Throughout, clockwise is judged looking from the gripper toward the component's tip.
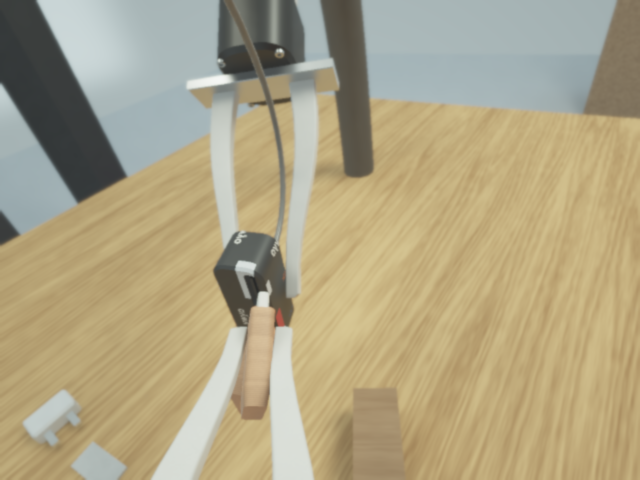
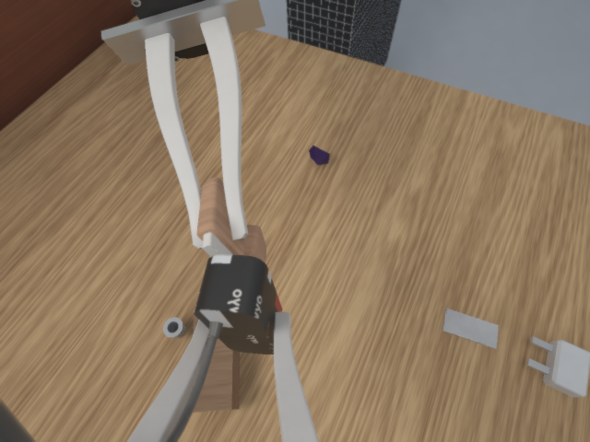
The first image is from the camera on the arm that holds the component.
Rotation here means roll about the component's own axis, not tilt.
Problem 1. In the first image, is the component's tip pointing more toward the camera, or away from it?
away
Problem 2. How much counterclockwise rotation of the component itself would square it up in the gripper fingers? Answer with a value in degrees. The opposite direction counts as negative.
+11
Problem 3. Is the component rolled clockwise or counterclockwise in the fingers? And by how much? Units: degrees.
11° clockwise
